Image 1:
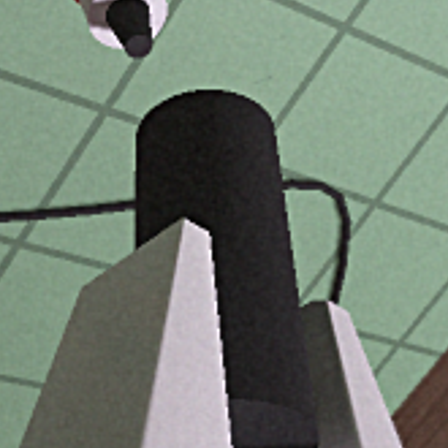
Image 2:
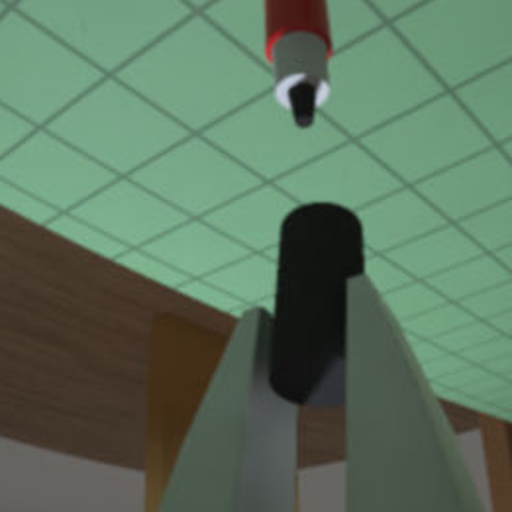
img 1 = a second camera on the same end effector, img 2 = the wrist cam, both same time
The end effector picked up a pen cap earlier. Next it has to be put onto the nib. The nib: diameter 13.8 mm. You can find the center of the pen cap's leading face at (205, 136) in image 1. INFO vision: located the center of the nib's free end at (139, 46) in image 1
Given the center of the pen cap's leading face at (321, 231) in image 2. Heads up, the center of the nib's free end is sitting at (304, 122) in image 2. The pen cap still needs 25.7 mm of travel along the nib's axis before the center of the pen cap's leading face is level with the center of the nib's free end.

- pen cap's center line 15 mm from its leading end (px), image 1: (212, 243)
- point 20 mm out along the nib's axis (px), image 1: (169, 133)
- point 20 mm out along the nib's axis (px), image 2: (309, 197)
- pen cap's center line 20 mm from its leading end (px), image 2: (320, 307)
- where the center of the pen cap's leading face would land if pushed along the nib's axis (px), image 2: (313, 133)
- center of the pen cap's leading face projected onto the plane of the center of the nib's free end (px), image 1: (160, 23)

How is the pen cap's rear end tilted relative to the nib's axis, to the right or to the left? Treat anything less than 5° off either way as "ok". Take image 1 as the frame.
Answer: left

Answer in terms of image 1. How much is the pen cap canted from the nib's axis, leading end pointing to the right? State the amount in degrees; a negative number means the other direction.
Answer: 14

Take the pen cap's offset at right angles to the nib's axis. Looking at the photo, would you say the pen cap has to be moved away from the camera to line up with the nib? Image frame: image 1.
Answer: Yes

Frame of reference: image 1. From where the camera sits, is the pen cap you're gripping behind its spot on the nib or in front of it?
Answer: In front

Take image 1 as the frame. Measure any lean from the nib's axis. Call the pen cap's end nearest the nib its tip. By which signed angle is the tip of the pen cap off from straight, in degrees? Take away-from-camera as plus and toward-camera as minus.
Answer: -6°

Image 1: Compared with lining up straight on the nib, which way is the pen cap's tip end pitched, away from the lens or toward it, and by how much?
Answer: Toward the lens, 6°

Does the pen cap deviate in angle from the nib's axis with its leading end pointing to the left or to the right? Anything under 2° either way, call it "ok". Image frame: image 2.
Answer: right

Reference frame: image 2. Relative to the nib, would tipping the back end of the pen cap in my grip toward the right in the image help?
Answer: Yes
